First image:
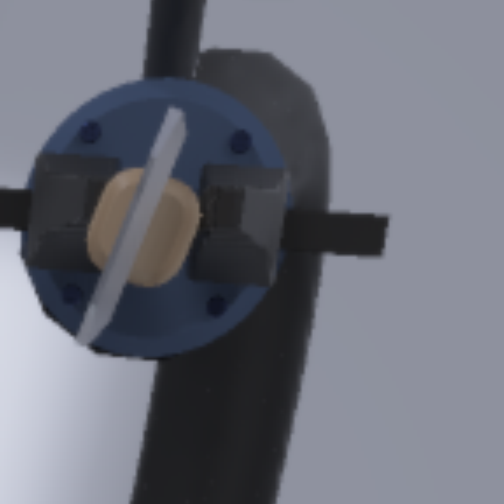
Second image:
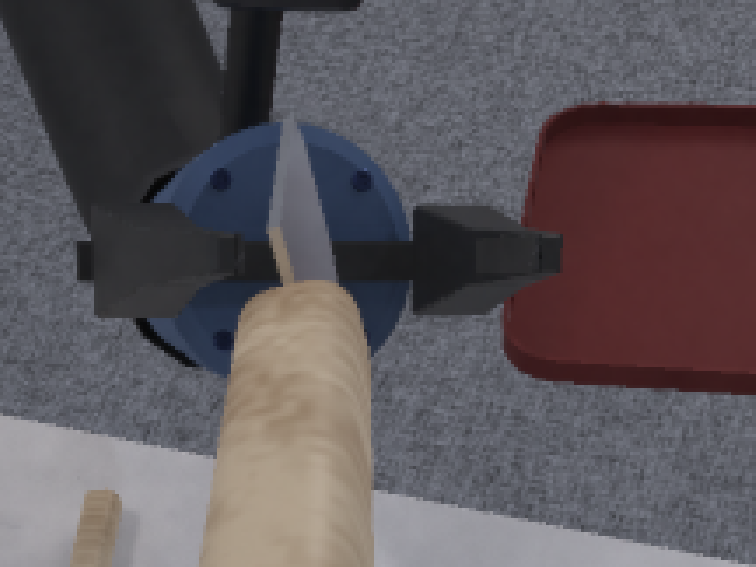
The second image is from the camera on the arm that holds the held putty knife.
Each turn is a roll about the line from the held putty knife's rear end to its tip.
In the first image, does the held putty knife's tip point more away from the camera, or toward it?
toward

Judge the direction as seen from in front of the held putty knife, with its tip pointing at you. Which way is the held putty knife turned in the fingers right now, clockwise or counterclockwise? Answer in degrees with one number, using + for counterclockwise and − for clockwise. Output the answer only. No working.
-15.8
